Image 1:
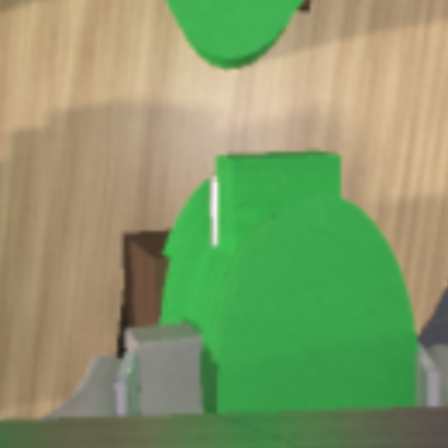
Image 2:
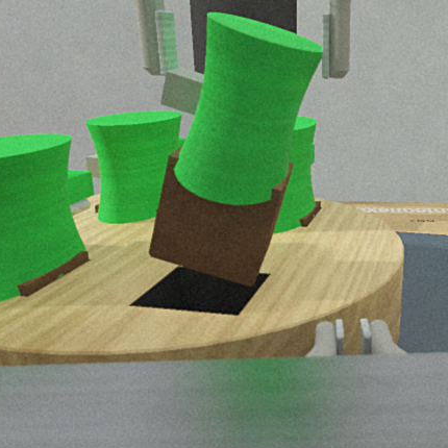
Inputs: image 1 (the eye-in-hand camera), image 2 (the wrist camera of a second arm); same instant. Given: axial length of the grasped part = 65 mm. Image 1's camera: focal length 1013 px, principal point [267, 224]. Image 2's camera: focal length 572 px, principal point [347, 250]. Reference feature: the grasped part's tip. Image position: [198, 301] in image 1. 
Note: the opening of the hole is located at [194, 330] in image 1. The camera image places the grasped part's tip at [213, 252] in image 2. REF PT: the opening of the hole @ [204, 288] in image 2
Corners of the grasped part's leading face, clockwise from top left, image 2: [180, 222], [266, 248], [250, 286], [151, 257]
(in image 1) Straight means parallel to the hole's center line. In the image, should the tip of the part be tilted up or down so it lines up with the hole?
down
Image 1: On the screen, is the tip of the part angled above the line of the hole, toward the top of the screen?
Yes
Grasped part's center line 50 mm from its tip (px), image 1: [284, 372]
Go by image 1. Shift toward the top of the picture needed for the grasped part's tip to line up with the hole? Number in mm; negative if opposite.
-8
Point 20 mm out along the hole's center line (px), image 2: [200, 223]
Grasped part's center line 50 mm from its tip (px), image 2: [255, 89]
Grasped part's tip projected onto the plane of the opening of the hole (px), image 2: [215, 278]
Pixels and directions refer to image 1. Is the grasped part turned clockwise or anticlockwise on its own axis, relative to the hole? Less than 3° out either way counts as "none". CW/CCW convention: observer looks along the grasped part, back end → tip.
Anticlockwise
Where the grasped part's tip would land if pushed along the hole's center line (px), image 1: [199, 294]
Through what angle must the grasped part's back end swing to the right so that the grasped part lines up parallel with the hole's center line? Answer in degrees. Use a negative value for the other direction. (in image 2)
-15
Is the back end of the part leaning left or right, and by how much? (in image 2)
Right, 15°
